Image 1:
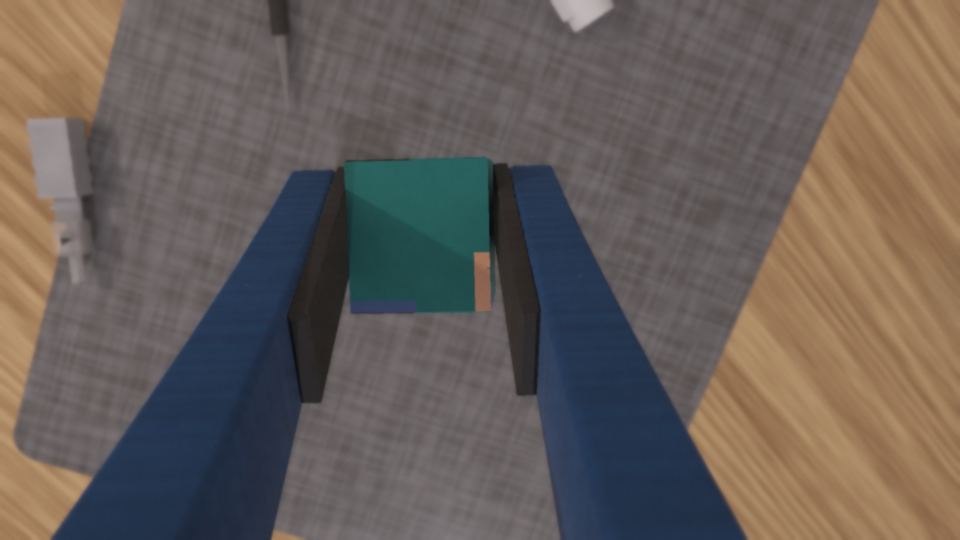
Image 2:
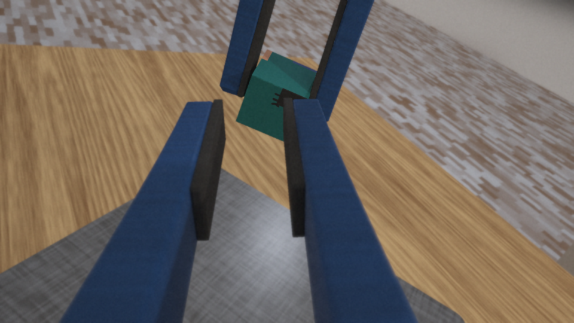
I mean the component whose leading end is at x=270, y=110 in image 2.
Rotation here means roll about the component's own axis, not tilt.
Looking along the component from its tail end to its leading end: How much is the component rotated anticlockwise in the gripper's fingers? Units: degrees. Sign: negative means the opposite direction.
6
